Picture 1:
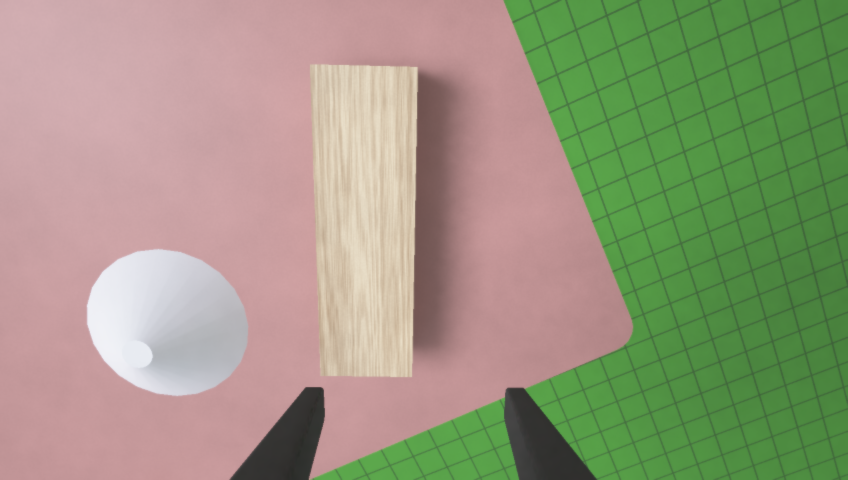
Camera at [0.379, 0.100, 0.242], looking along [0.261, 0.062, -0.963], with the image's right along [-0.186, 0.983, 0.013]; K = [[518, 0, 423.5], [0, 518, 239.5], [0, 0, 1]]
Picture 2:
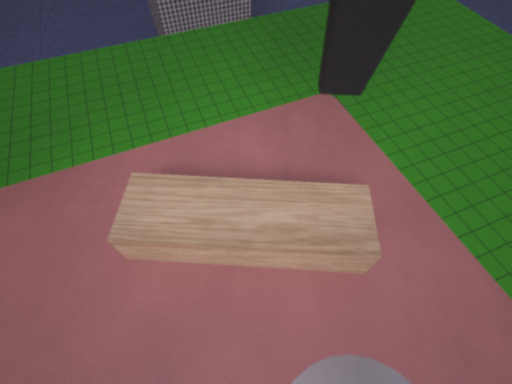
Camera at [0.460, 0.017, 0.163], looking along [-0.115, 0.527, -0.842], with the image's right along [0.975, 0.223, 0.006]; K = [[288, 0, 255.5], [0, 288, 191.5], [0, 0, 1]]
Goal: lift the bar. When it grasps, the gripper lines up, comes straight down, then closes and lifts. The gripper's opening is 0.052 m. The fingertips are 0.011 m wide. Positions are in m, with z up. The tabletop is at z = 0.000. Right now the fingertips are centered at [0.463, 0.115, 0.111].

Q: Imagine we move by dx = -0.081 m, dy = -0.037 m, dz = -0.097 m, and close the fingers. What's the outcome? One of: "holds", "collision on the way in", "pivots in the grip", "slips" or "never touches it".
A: holds
